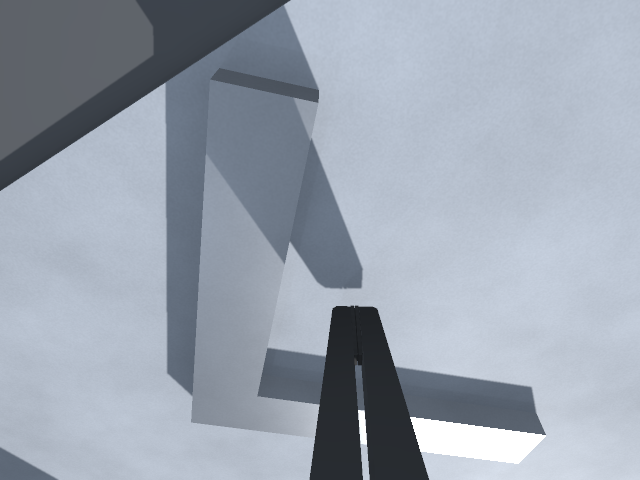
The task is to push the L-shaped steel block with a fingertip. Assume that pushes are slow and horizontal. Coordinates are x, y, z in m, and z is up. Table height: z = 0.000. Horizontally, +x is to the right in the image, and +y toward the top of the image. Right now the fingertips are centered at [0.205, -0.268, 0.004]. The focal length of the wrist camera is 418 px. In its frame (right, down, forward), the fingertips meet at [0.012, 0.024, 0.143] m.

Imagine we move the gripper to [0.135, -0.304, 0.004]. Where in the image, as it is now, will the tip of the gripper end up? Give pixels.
[173, 374]

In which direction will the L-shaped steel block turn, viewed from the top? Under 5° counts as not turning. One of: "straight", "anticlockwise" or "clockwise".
anticlockwise

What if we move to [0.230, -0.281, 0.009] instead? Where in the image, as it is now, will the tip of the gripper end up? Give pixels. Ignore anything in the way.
[425, 349]

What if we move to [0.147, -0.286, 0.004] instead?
[193, 345]

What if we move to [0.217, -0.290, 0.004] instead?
[382, 353]
